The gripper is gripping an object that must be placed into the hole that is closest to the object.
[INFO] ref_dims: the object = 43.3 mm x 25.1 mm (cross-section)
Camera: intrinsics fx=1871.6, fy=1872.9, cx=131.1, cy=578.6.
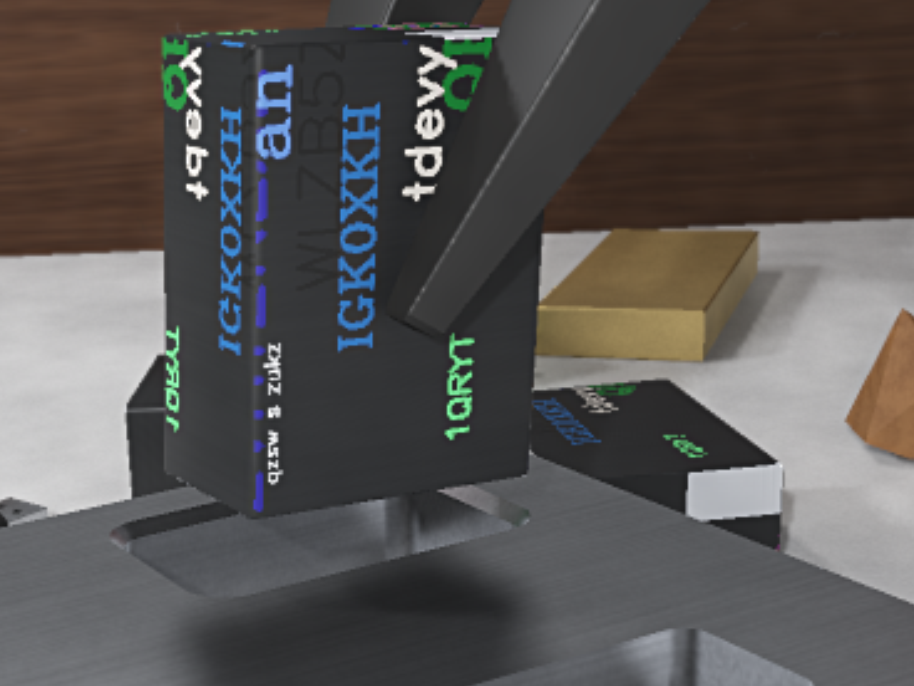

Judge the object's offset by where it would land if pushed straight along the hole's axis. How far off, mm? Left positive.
-4.1 mm
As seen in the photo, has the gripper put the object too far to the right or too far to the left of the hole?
It has put it too far to the right.
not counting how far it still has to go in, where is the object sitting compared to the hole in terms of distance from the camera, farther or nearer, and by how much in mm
nearer, 8.2 mm
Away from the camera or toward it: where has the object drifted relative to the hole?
Toward it
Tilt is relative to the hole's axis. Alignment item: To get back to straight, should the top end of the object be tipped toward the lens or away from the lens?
The top end should be tipped 2° toward the lens.
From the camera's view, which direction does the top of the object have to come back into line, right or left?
Left
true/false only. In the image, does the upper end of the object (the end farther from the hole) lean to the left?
false
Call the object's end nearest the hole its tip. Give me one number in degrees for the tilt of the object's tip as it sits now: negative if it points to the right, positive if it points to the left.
+3°
